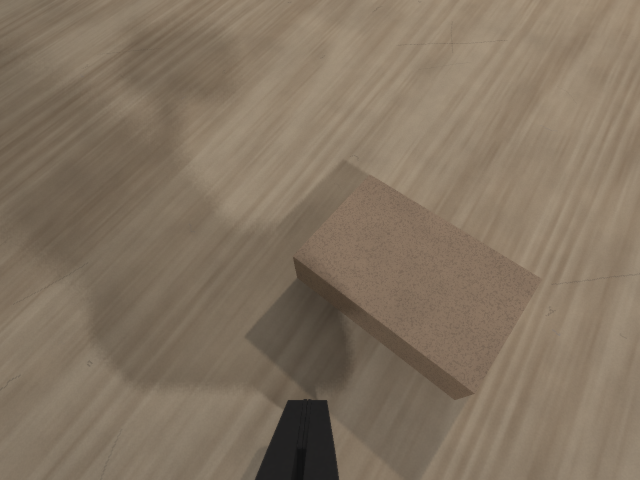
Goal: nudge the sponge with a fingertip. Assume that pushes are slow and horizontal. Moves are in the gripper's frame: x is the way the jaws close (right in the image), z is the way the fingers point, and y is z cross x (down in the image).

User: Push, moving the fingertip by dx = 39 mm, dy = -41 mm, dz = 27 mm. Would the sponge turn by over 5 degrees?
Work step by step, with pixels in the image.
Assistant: The push goes from (307, 413) to (387, 308).
In the image, it goes mostly up.
The center of mass is at (409, 278).
The push's line passes through the center of mass.
Pushing up, through the center of mass, slides it with almost no turn.
Answer: No
